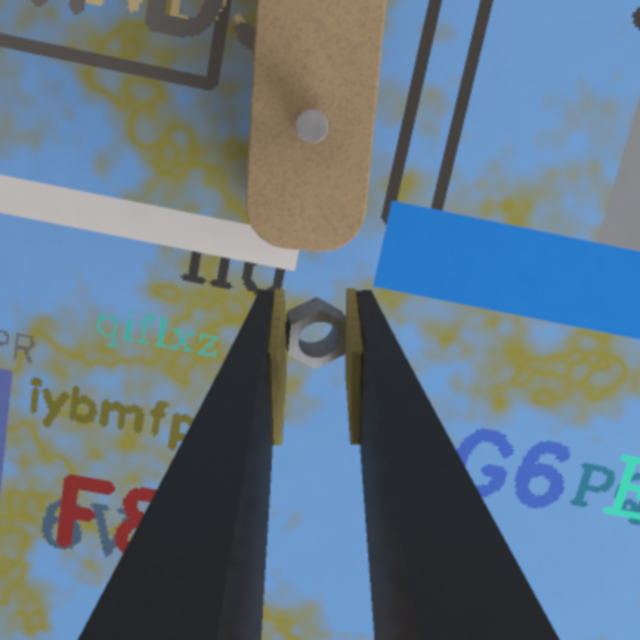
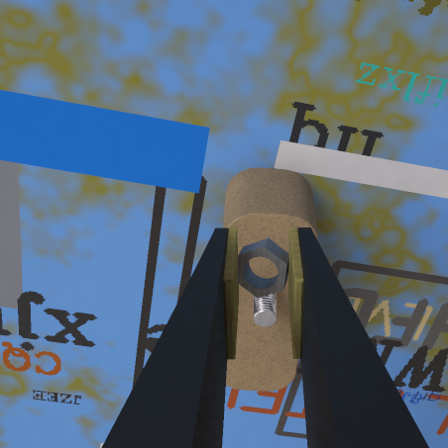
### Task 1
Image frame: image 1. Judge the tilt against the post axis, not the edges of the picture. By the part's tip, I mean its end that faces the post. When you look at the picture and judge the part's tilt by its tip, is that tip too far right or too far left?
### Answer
The tip is too far left.

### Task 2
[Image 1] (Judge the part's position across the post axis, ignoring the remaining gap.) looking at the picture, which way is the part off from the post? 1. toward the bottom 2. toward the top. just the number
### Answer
1

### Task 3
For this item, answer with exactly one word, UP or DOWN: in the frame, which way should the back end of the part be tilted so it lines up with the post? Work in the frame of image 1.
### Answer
UP

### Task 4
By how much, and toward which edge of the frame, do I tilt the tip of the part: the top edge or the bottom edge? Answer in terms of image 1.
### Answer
15° toward the bottom edge
